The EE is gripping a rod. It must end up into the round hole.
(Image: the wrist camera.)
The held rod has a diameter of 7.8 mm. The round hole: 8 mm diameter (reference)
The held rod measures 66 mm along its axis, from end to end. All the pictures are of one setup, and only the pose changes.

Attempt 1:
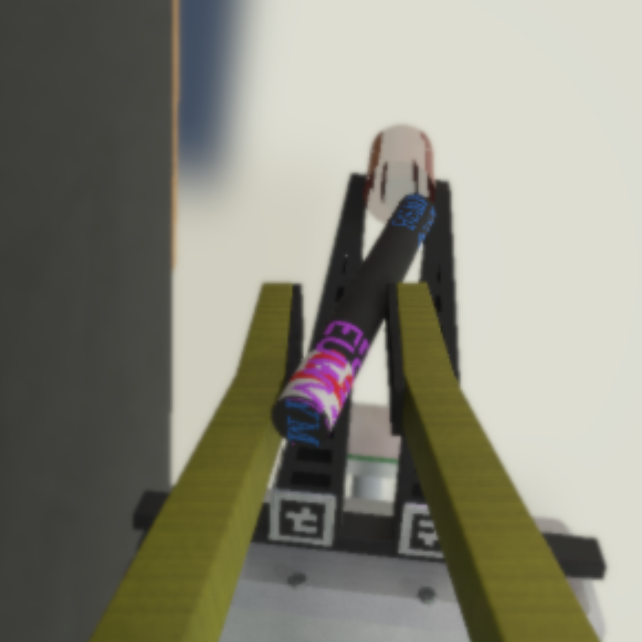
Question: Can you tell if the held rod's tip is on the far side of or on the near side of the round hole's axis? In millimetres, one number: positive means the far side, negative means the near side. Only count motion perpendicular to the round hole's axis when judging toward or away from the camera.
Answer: 1.3
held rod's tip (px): [416, 211]
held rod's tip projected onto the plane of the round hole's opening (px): [416, 201]

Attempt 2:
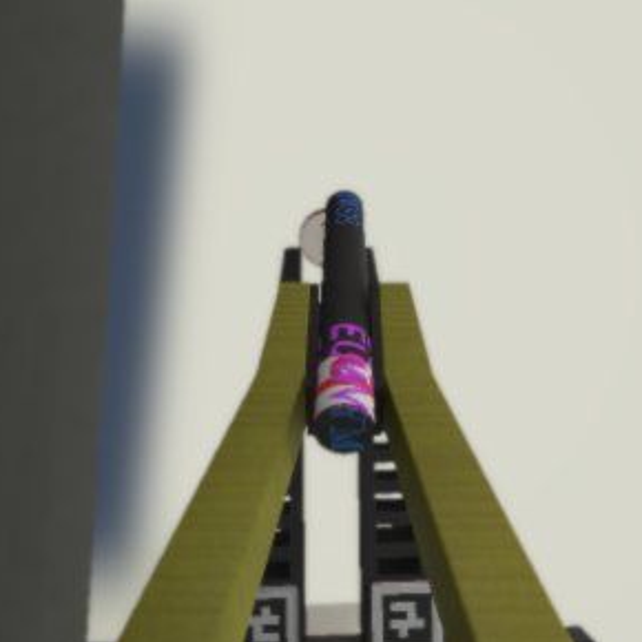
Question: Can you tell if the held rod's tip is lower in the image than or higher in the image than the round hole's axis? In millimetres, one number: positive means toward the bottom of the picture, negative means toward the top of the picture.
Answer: -5.8
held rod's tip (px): [344, 207]
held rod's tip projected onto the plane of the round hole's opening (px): [338, 214]

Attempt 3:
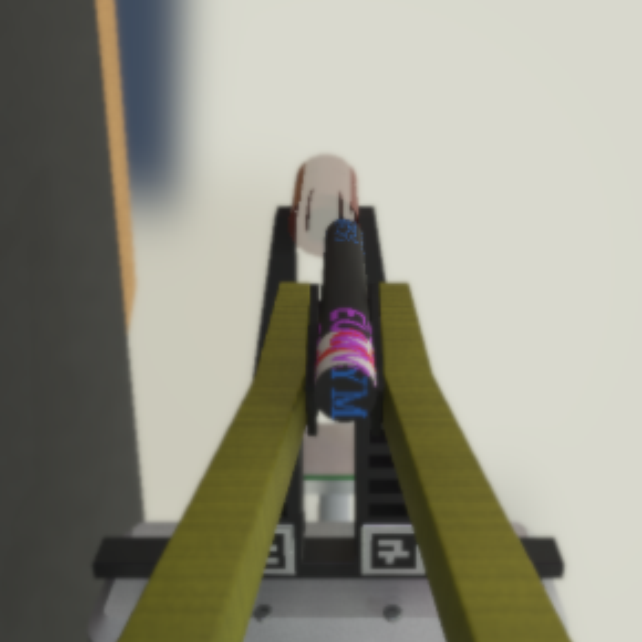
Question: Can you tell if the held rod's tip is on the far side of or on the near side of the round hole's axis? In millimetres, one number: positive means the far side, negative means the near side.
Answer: 0.8
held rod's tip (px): [343, 236]
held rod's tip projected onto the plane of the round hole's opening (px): [343, 230]

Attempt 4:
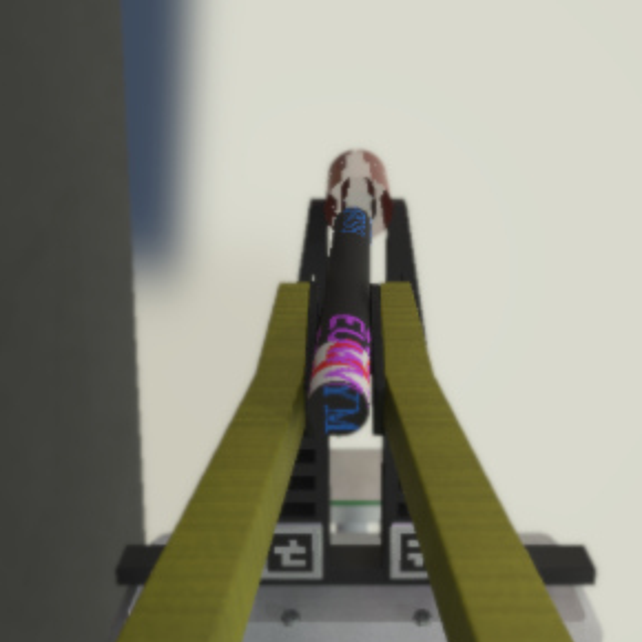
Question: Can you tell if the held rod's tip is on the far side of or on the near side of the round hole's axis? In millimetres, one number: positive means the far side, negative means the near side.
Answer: -0.1
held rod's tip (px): [352, 224]
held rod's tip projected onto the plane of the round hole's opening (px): [352, 209]

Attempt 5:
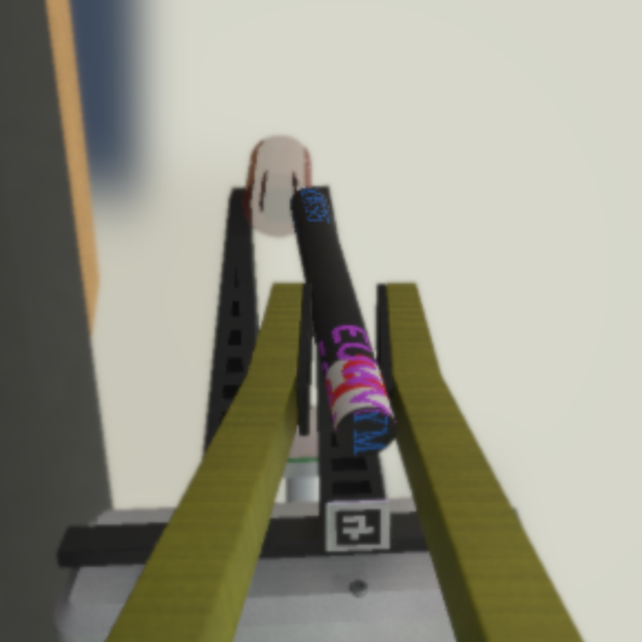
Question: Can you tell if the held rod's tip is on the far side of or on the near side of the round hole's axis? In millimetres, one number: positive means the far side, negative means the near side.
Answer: -3.2
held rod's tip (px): [308, 204]
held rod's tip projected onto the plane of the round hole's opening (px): [308, 193]
